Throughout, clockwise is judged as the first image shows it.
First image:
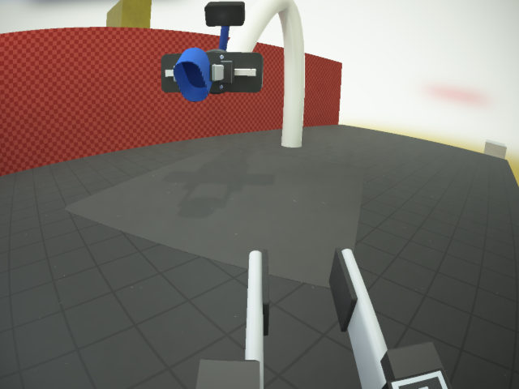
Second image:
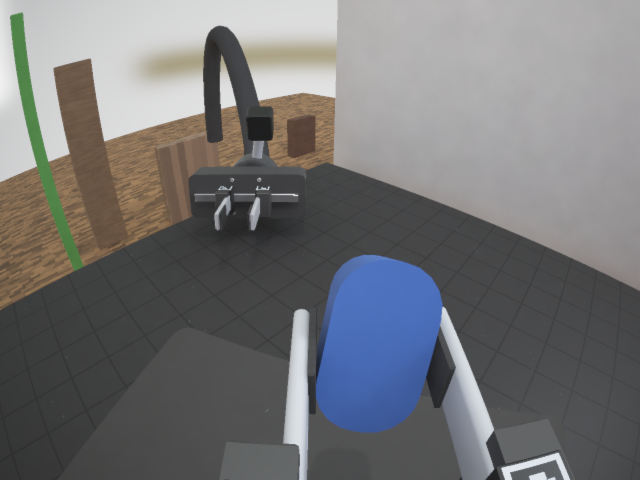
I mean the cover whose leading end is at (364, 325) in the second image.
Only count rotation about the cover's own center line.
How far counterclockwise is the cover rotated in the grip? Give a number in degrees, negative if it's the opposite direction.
12
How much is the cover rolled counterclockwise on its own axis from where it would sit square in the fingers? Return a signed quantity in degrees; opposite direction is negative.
12
